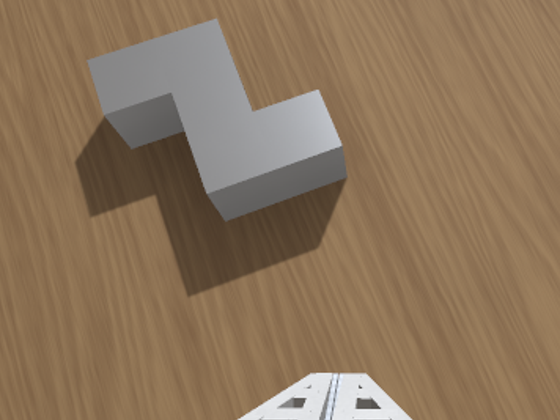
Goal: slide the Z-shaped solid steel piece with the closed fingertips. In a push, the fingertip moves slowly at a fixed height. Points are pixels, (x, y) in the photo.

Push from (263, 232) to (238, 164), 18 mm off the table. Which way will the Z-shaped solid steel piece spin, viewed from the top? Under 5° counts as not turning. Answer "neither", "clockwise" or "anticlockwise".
neither
